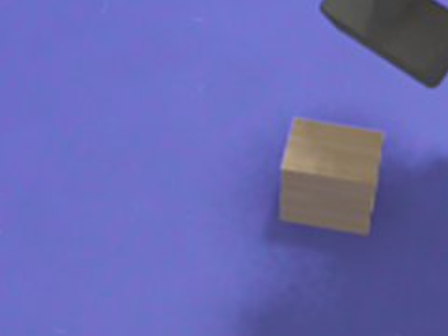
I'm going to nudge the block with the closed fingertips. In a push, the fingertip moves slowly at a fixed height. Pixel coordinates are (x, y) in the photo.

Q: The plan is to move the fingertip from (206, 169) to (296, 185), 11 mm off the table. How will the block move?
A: It slides along with almost no turn.
